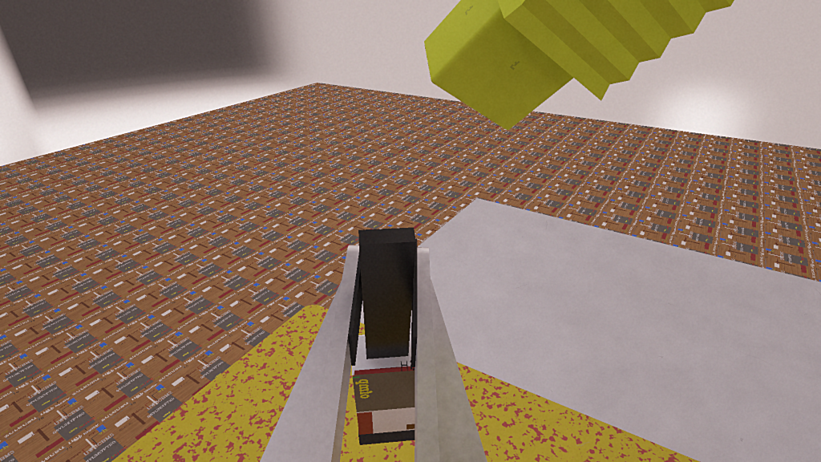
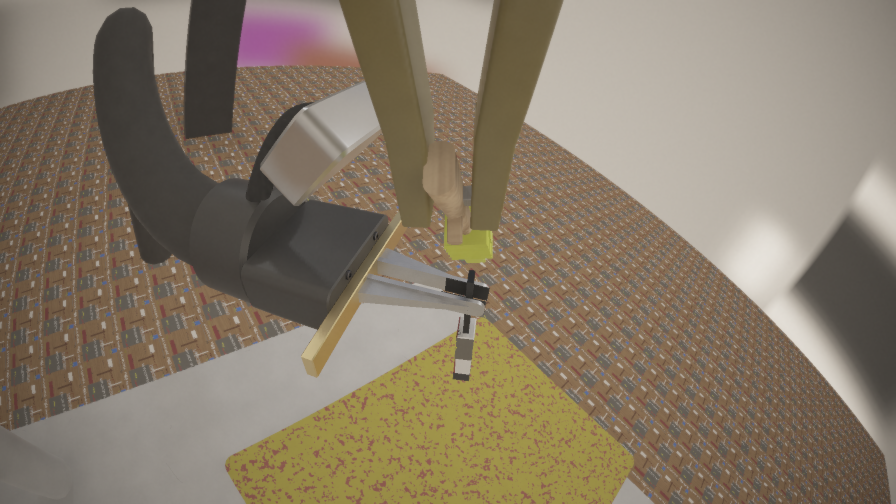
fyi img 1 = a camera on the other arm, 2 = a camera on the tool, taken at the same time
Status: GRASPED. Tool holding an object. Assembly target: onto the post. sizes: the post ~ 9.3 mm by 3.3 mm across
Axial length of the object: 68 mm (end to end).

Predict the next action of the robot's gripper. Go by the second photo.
Tilt the object's back end 9° right and 37° away from the camera, pivoting on its leading end. Turn it 4° clockwise, as seen from its back end. Shift the object 1 mm left and 10 mm away from the camera. Then slide it straight on.
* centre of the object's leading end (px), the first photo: (466, 88)
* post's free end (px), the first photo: (386, 235)
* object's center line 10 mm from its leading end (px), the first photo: (527, 30)
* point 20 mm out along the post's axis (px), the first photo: (386, 133)
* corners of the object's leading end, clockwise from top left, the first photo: (422, 40), (496, 92), (508, 132), (429, 82)
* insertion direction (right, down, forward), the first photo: [-0.04, 0.70, 0.72]
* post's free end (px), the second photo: (471, 276)
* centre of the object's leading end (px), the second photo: (475, 246)
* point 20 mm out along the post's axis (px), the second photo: (474, 242)
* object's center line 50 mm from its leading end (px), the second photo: (453, 196)
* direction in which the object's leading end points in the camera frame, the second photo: [0.20, 0.28, 0.94]
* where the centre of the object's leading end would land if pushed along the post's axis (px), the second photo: (471, 291)
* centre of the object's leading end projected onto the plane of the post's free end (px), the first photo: (447, 227)
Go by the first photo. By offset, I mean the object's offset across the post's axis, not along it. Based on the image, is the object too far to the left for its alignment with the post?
No
